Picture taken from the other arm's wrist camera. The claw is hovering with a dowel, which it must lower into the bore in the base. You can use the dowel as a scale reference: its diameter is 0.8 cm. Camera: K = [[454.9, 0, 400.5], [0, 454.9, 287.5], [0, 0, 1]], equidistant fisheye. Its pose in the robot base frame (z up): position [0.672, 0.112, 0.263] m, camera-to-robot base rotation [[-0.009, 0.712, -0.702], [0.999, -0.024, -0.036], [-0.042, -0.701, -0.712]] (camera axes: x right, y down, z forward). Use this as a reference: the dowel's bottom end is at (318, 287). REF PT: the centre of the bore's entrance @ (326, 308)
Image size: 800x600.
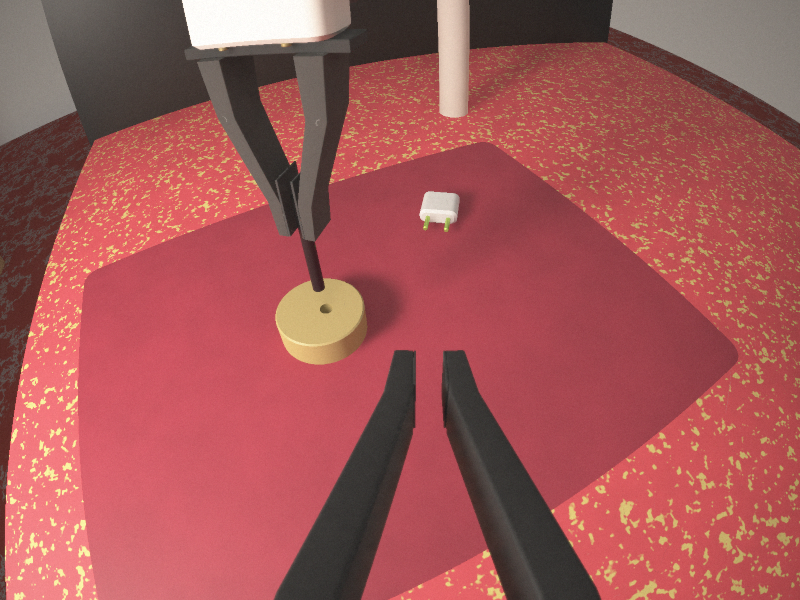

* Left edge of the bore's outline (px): (319, 310)
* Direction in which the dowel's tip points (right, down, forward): [0.04, 0.70, 0.71]
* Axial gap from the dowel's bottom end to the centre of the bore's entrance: 37 mm
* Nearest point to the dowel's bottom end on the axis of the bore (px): (317, 271)
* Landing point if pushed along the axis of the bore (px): (327, 324)

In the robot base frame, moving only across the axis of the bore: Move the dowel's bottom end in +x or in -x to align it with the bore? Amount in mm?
15 mm -x

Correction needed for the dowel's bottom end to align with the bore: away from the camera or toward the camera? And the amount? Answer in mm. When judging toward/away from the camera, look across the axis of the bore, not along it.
15 mm away

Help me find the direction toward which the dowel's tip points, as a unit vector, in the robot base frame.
[0.00, 0.00, -1.00]

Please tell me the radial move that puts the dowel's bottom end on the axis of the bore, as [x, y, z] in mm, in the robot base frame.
[-15.1, -2.9, 0.0]

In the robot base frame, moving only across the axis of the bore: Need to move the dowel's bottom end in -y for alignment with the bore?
Yes
